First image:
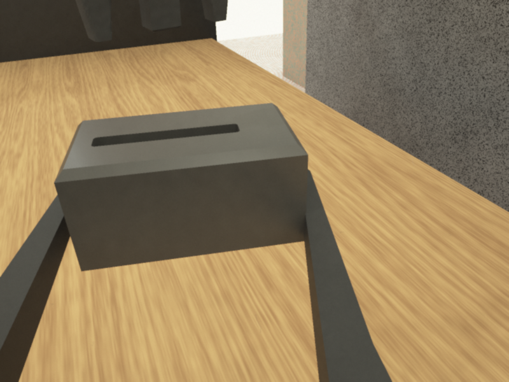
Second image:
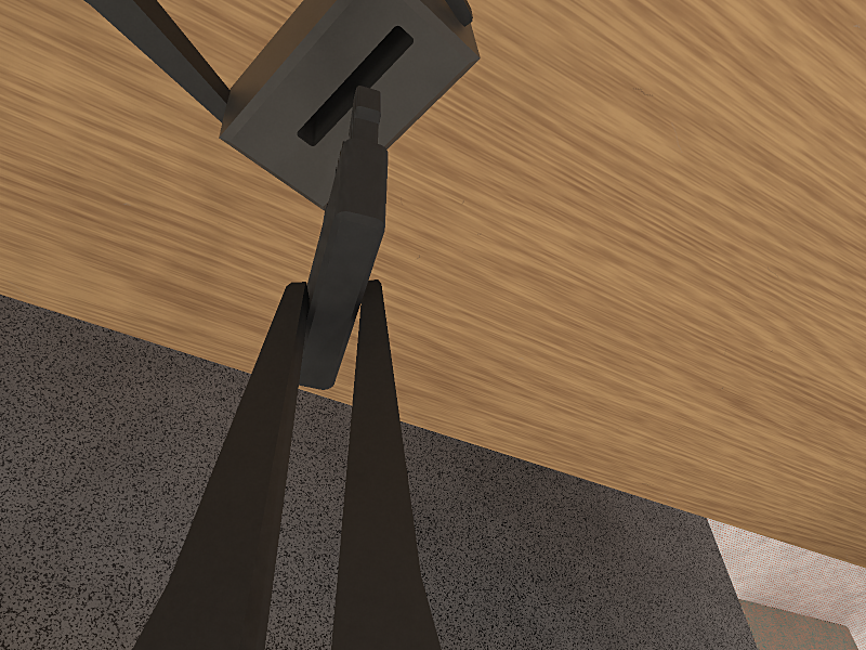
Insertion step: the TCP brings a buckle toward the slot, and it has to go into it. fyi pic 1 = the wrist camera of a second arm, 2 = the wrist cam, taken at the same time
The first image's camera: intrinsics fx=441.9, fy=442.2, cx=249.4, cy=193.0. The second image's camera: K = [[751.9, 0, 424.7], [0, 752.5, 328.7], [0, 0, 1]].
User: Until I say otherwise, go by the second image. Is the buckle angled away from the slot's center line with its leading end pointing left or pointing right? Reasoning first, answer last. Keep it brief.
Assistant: Leading end at (350, 157)
50 mm back along its center line: (333, 312)
If it were straight, that would be at (351, 315)
The difference has a component of 17.9 px left
At about 5.9 px/mm, that's 17.9 / 5.9 = 3.0 mm
Its rear end leans asin(3.0 / 50) = 3° that way, so its leading end points right
Answer: right
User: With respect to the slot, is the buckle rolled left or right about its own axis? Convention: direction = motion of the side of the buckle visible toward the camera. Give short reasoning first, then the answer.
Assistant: Across its leading end, its midline runs from (339, 154) to (362, 160)
Matched to the slot, that would run from (341, 150) to (359, 164)
So it's rolled about 27° left
Answer: left
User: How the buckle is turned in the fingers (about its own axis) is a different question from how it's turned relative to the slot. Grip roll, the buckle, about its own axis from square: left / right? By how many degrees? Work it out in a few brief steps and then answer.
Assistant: Across its leading end, its midline runs from (339, 154) to (362, 160)
Square in the fingers, that would run from (339, 157) to (362, 156)
So it's rolled about 19° right
Answer: 19° right
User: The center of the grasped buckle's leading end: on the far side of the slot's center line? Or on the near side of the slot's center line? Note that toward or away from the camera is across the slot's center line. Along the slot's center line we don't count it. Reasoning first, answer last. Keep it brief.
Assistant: The second image: leading end at (350, 157), slot at (352, 89)
The first image: leading end at (162, 28), slot at (166, 134)
Let g be the gap along the axis, d the offset away from the second image's camera, and s the offset to the right in the second image
s ≈ -0.6 mm
In the second image it looks 14.1 mm out along the axis: 0.45 g + 0.89 d = 14.1
In the first image it looks 24.4 mm out along the axis: 0.92 g + 0.24 d + 0.31 s = 24.4
Solving: g = 26.0 mm, d = 2.7 mm
Answer: far side
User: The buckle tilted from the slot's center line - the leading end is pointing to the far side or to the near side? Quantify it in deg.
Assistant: 1° to the far side
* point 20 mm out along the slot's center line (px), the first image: (155, 56)
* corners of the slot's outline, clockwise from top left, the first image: (93, 137), (237, 123), (240, 131), (90, 147)
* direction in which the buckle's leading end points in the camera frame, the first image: [0.00, 0.83, 0.56]
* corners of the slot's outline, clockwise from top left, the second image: (397, 23), (415, 40), (313, 147), (295, 134)
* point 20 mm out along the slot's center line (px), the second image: (353, 132)
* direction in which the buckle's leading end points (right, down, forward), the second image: [-0.01, -0.69, 0.72]
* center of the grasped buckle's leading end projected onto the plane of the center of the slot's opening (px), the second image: (350, 99)
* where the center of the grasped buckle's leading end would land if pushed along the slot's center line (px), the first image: (175, 131)
